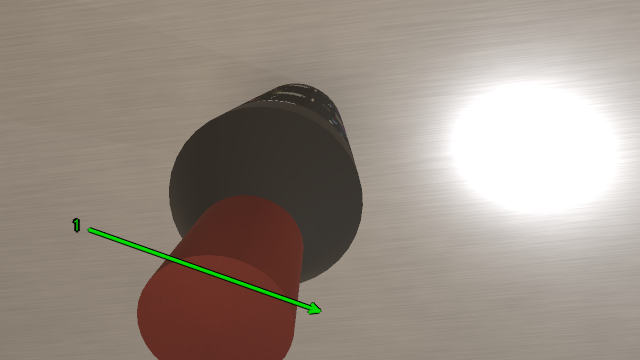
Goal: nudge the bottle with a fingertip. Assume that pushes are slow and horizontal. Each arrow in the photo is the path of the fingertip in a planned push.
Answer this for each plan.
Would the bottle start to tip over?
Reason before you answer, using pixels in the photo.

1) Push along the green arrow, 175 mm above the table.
Center of mass: (283, 161)
Path: (89, 229) to (318, 310)
The push is 175 mm up, and the edge of the base is 32 mm past the center of mass.
Tipping takes table friction over about 0.2, and most tables have more.
Answer: Yes
